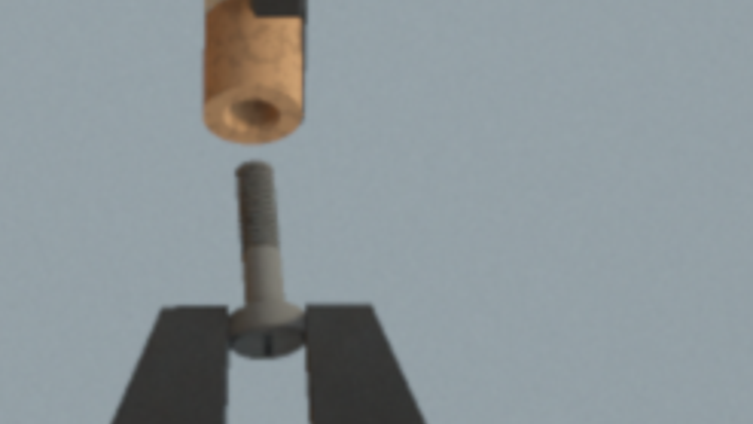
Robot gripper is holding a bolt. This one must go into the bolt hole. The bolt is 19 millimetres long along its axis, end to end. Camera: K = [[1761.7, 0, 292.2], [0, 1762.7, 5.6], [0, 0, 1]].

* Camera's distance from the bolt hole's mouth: 18.7 cm
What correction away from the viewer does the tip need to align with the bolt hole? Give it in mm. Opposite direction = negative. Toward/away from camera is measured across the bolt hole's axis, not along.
4.2
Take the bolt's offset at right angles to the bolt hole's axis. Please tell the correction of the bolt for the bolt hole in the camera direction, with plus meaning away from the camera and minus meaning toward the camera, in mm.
+4.2 mm
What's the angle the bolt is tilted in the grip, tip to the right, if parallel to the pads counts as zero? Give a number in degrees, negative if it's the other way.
-4
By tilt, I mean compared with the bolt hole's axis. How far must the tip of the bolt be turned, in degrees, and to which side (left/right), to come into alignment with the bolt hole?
4 degrees, right
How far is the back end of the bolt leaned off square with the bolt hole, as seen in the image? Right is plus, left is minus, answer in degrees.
4°
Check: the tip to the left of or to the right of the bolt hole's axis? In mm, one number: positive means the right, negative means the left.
0.2
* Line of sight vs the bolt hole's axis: 54°
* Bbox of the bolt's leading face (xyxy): [234, 159, 273, 179]
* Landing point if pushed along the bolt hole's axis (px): (253, 92)
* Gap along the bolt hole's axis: 9.6 mm
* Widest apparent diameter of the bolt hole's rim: 49 px
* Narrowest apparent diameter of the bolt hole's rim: 29 px
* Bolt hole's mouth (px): (252, 116)
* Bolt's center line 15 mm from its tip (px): (265, 305)
